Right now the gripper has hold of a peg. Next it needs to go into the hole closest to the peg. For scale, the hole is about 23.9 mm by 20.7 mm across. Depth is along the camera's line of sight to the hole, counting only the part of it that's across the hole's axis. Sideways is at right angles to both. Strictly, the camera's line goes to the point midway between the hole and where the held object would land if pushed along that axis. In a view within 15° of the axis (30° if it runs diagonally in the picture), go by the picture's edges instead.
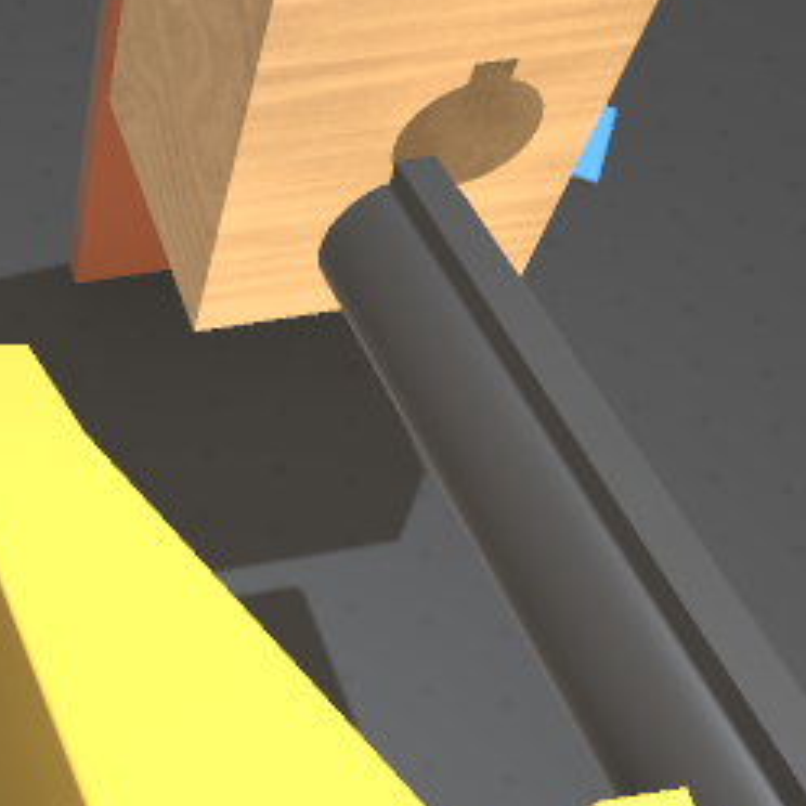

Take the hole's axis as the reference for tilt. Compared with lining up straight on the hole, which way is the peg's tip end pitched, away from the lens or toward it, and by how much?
Away from the lens, 4°
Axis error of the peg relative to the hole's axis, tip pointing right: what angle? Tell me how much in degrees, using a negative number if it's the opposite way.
-5
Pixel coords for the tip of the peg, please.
(390, 232)
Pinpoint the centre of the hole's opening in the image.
(467, 135)
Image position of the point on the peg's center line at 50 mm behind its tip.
(588, 553)
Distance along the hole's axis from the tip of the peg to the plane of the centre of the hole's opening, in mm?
14 mm
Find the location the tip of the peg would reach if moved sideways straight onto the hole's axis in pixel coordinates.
(511, 214)
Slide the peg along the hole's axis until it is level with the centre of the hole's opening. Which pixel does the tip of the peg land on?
(351, 152)
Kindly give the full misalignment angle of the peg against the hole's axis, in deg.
6 degrees
